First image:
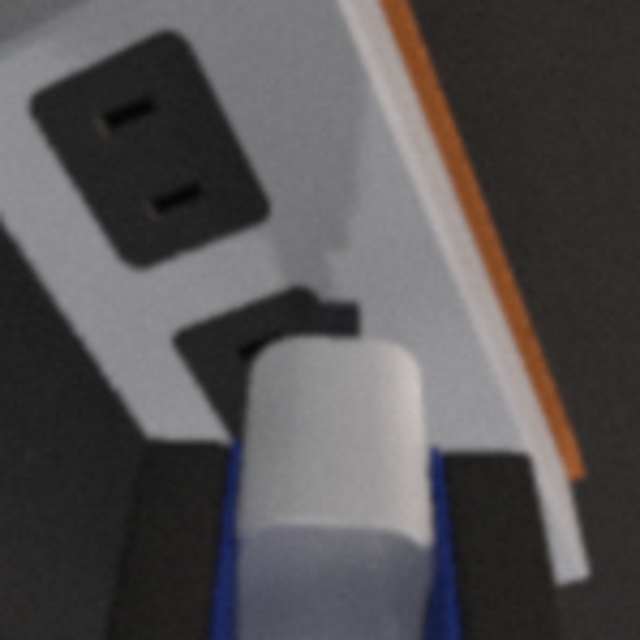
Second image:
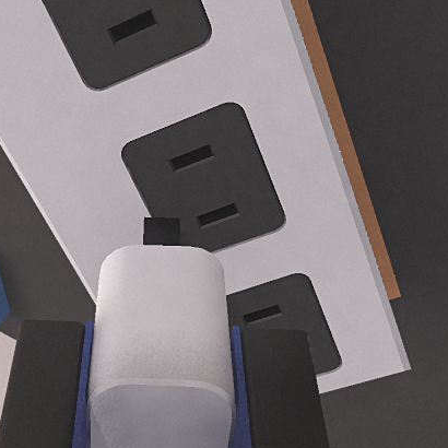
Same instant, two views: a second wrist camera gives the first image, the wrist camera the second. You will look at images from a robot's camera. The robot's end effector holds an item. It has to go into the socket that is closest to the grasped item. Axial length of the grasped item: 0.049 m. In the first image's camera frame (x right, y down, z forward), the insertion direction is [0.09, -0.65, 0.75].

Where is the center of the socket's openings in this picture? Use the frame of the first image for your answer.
(277,381)

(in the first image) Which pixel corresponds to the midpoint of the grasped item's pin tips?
(332,343)

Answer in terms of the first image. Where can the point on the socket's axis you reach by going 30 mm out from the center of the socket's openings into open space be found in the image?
(267,524)

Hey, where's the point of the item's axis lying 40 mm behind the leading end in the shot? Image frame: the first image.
(330,553)

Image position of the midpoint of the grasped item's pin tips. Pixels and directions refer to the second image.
(160,249)

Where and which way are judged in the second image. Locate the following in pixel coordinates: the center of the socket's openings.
(205,188)

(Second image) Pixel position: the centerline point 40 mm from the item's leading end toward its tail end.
(158,405)

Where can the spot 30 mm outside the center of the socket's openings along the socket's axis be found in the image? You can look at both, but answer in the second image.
(212,290)

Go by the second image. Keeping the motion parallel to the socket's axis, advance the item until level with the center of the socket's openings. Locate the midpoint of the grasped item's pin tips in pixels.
(160,235)

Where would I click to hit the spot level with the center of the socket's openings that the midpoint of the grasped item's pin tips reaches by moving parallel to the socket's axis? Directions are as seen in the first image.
(333,324)

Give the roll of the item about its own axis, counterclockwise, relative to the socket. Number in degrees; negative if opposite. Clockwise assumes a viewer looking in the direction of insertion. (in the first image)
-25.4

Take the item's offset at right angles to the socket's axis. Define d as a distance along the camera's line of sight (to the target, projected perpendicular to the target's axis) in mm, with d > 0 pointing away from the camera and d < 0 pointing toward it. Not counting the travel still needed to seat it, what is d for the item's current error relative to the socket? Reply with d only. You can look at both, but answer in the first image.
-10.2

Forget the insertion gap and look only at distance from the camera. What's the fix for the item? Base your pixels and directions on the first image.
Move it away from the camera.

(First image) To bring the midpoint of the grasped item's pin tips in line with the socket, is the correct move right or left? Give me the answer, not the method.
left

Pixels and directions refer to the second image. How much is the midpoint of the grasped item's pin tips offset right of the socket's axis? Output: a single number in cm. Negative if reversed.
-0.83
